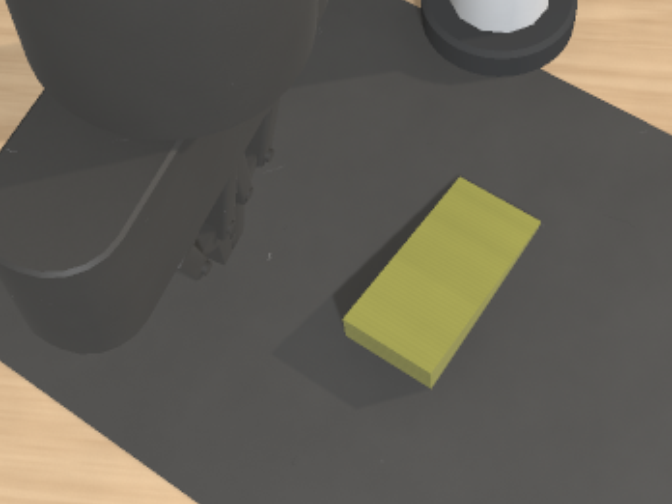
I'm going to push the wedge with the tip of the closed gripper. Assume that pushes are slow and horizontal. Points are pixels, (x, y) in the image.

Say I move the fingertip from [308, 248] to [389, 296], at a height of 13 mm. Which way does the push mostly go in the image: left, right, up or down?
right

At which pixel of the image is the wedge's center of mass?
[432, 292]

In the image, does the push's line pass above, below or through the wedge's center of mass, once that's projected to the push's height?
Below it

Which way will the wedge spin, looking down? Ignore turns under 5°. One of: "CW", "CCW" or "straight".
CCW
